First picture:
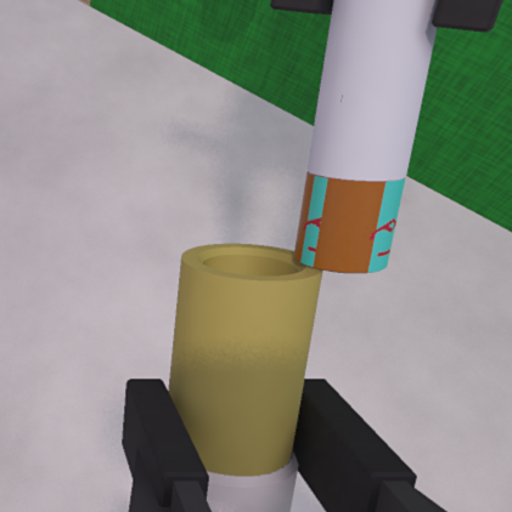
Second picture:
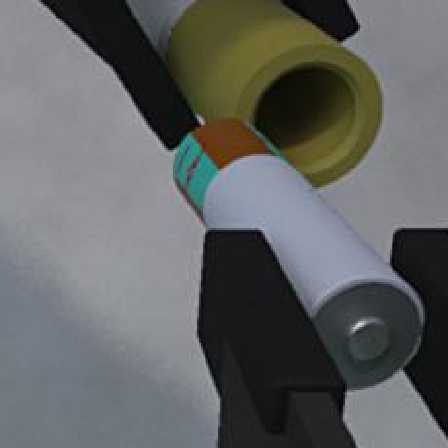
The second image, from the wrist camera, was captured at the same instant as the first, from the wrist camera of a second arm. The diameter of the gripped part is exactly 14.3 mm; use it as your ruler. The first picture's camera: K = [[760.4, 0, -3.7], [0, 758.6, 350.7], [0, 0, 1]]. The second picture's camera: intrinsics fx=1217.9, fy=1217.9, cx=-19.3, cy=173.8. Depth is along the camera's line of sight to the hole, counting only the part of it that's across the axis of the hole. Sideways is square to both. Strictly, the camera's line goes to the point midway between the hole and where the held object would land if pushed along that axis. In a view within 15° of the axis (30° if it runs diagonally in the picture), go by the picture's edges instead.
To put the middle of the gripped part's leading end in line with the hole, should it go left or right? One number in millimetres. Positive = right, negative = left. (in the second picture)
13

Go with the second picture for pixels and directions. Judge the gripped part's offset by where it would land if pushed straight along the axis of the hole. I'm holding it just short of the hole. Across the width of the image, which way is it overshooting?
To the left.

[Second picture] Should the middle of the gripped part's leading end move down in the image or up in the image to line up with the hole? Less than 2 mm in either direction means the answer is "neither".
up

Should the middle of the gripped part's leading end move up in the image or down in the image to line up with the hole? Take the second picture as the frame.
up
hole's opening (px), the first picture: [250, 260]
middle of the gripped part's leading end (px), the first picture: [339, 262]
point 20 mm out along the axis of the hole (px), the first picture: [267, 137]
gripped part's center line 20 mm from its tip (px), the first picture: [361, 137]
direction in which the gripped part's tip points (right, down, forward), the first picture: [0.00, 0.92, 0.38]
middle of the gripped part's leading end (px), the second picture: [220, 163]
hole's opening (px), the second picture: [308, 119]
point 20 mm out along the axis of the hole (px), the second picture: [366, 170]
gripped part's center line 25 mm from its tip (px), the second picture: [281, 236]
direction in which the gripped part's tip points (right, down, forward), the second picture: [-0.13, -0.38, 0.92]
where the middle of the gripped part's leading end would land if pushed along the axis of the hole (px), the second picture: [219, 162]
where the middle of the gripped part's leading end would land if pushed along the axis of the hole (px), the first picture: [338, 263]
